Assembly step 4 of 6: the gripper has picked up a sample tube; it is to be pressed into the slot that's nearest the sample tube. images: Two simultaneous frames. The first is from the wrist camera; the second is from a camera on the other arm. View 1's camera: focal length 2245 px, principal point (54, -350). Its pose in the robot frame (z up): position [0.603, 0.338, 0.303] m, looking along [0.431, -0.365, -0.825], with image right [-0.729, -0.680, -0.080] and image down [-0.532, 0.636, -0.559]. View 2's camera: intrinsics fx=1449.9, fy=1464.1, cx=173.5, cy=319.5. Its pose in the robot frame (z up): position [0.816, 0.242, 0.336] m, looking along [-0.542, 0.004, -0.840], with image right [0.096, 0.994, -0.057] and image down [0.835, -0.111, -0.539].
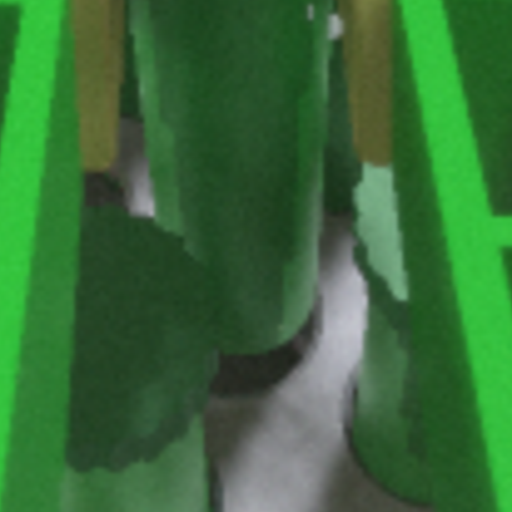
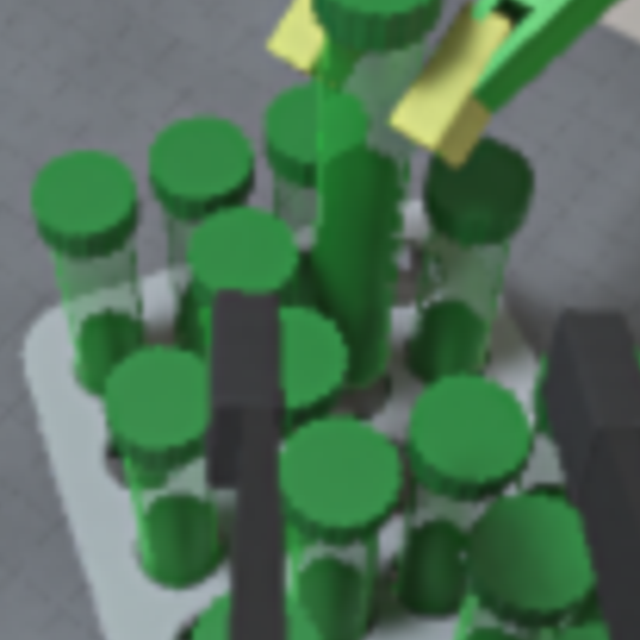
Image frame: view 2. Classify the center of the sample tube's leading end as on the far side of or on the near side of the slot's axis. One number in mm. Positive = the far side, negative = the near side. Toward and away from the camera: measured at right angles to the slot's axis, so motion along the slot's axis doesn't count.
0.3

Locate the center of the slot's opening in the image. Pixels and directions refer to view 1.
(235, 311)

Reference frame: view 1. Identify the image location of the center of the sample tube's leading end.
(239, 281)

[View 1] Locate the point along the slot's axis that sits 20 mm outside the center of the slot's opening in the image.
(233, 252)

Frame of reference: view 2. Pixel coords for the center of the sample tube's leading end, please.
(348, 360)

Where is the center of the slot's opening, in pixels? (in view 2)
(347, 386)

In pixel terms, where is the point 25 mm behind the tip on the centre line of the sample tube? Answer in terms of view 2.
(353, 295)

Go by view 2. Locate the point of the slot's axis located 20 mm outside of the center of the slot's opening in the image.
(352, 338)

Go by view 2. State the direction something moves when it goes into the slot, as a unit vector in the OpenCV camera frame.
[0.06, 0.54, 0.84]

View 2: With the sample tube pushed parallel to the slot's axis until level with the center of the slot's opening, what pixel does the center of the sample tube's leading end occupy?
(346, 384)

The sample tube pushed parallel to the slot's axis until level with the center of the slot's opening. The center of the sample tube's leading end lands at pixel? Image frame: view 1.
(240, 312)
